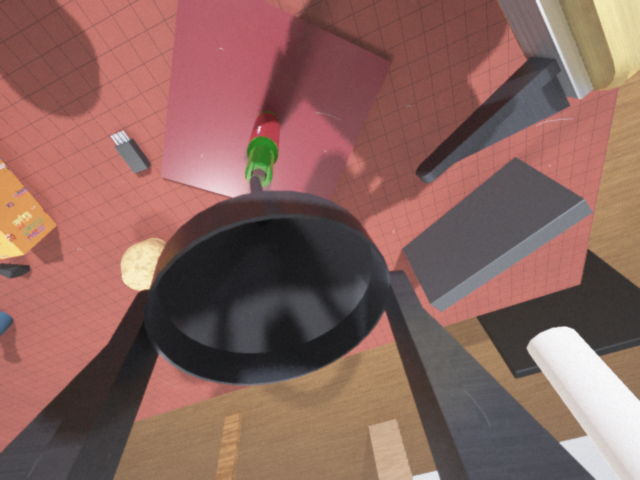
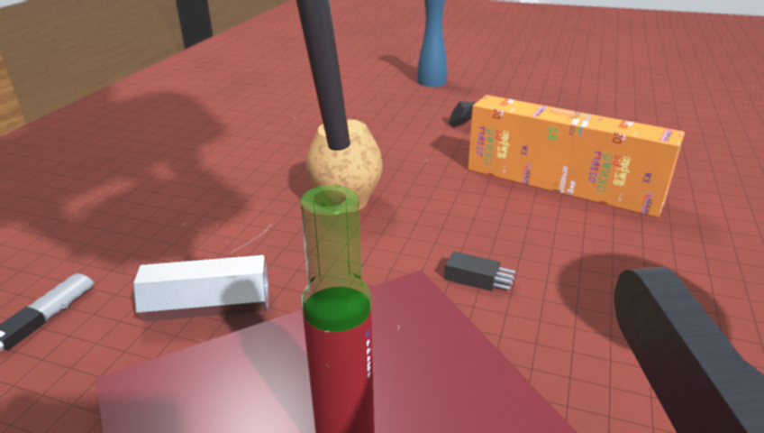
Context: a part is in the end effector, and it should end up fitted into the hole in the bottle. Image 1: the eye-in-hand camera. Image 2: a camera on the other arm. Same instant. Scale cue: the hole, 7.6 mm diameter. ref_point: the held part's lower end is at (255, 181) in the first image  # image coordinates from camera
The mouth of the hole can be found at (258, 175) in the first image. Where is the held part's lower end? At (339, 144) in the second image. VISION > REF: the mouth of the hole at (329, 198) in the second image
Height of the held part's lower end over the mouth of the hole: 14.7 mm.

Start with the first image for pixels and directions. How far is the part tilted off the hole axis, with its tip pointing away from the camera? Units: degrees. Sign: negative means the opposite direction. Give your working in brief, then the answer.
Tip at (255, 181)
50 mm back along its center line: (267, 249)
If it were straight, that would be at (241, 252)
The difference has a component of 6.2 px towards the camera
At about 2.55 px/mm, that's 6.2 / 2.55 = 2.4 mm
Its rear end leans asin(2.4 / 50) = 3° that way, so its tip points away from the camera
So: 3
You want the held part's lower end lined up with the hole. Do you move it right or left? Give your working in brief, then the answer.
Tip at (255, 181), hole at (258, 175)
Gap along the axis ≈ 14.7 mm
Pushed straight in, it lands at (257, 167)
Its miss has a component of 2.4 px left
Scale that way ≈ 2.14 px/mm
Offset = 2.4 / 2.14 = 1.1 mm
So: right
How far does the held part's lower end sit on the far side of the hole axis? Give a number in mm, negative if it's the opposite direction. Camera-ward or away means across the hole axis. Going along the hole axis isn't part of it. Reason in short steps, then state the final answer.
The first image: tip at (255, 181), hole at (258, 175)
The second image: tip at (339, 144), hole at (329, 198)
Let g be the gap along the axis, d the offset away from the first image's camera, and s the offset to the right in the first image
s ≈ -1.1 mm
In the first image it looks 2.6 mm out along the axis: 0.42 g + 0.91 d + 0.01 s = 2.6
In the second image it looks 11.2 mm out along the axis: 0.87 g + 0.45 d - 0.22 s = 11.2
Solving: g = 14.6 mm, d = -3.9 mm
So: -3.9
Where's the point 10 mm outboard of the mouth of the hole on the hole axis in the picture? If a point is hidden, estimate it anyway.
(257, 185)
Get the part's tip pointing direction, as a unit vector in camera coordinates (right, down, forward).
[-0.24, -0.57, 0.78]
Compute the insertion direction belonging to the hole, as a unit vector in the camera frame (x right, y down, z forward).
[-0.09, -0.59, 0.80]
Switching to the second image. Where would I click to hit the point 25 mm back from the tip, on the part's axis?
(318, 29)
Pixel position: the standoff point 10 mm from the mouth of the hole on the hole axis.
(326, 158)
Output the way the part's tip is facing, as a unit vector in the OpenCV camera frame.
[0.12, 0.77, 0.63]
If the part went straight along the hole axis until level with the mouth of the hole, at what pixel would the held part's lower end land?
(342, 204)
